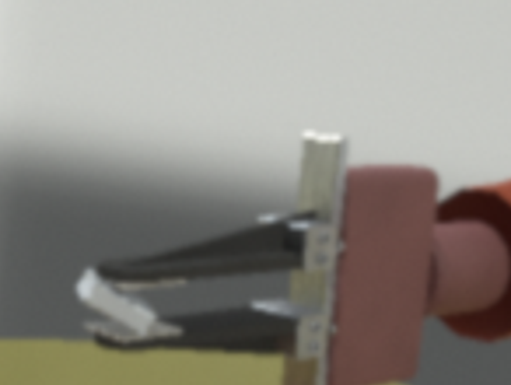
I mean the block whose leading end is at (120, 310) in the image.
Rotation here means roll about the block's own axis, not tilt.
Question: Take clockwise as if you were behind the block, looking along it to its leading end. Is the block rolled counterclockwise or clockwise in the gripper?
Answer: counterclockwise
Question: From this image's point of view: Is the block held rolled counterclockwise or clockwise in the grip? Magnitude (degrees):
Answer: 29 degrees clockwise
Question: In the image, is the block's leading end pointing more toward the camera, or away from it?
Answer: toward
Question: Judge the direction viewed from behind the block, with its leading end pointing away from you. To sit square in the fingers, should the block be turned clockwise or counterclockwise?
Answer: clockwise
